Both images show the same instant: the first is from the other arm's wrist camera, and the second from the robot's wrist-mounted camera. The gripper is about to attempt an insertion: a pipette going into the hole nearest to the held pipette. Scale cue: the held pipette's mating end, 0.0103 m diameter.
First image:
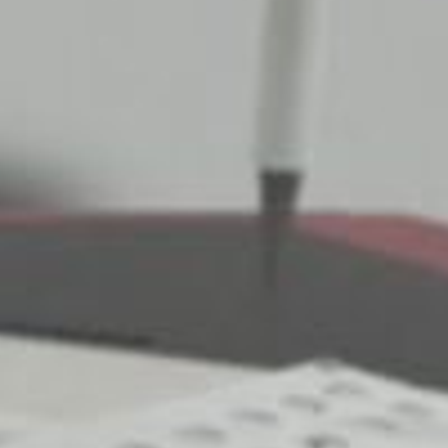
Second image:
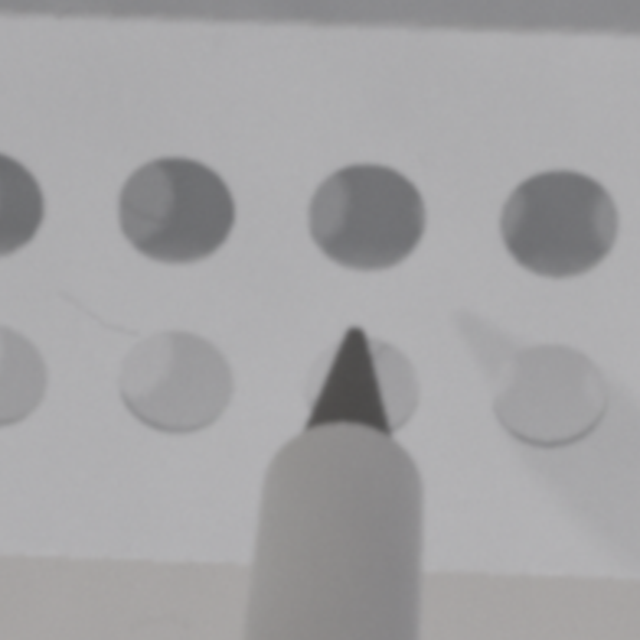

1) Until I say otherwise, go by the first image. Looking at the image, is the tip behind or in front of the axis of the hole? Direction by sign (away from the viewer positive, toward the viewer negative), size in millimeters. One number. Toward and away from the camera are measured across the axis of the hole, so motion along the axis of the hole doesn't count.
-0.5
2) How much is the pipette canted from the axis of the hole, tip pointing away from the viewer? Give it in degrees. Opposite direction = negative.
0.0
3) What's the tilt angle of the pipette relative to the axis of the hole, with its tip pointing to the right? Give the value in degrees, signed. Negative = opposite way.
0.1
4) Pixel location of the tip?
[267, 302]
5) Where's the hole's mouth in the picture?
[254, 419]
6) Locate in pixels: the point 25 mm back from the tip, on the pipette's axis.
[279, 192]
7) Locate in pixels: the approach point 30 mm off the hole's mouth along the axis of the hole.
[268, 292]
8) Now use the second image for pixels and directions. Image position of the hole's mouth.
[367, 218]
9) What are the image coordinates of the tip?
[355, 336]
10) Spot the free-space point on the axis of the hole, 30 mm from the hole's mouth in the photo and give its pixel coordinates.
[358, 342]
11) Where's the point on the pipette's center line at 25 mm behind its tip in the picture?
[345, 459]
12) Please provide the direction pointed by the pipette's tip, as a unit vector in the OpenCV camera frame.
[0.05, -0.38, 0.93]
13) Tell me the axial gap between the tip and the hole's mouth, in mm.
27.8
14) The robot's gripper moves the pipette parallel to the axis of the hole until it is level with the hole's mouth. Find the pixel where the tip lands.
[363, 221]
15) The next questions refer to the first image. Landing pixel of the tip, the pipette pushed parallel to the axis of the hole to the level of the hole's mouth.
[254, 420]
